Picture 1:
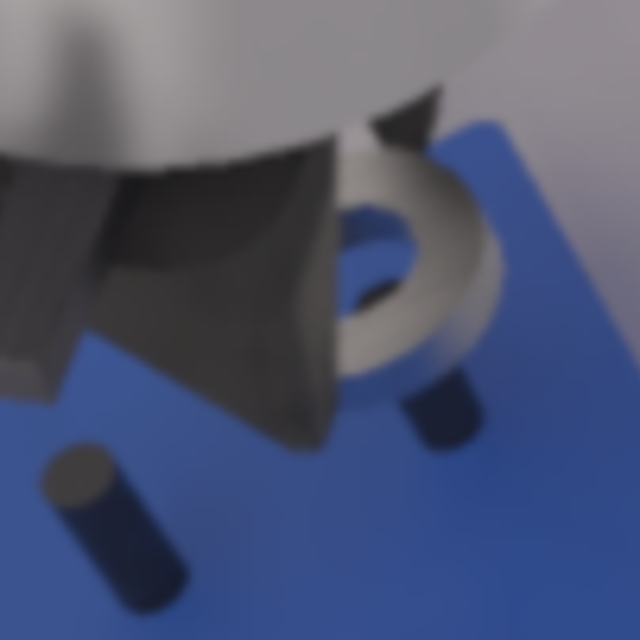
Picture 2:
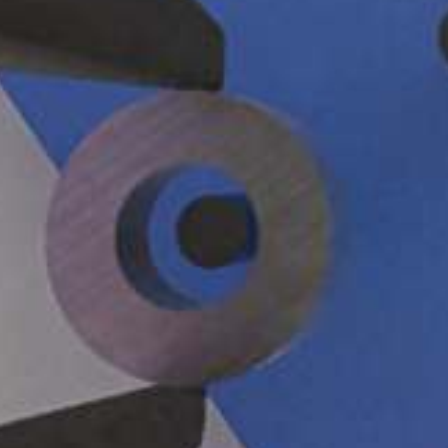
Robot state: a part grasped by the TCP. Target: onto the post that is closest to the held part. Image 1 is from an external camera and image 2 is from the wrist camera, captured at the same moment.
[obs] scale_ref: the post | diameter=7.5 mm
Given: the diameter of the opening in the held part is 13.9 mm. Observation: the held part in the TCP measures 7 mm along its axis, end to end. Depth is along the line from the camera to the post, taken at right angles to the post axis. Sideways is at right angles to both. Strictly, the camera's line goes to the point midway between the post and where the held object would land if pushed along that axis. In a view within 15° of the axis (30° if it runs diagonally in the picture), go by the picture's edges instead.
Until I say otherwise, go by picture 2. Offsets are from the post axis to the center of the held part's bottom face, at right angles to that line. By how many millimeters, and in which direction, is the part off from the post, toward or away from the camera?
1 mm toward the camera
